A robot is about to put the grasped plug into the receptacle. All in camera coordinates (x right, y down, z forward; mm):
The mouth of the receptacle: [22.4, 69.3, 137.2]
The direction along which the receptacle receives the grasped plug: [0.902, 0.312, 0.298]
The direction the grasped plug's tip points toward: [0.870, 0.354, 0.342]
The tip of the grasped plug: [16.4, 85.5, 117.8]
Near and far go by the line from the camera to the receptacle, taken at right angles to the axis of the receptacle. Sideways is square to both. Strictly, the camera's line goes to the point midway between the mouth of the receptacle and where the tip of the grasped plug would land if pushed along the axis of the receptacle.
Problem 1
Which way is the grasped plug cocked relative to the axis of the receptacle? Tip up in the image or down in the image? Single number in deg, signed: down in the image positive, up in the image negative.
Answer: 1

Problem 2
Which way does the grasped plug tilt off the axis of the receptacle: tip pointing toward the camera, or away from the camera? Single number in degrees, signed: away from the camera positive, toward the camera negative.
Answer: 4

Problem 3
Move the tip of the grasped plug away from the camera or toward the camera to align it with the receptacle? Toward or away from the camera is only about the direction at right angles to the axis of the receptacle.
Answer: Away

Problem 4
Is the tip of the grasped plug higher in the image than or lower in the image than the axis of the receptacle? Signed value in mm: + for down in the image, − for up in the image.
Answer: 24.3
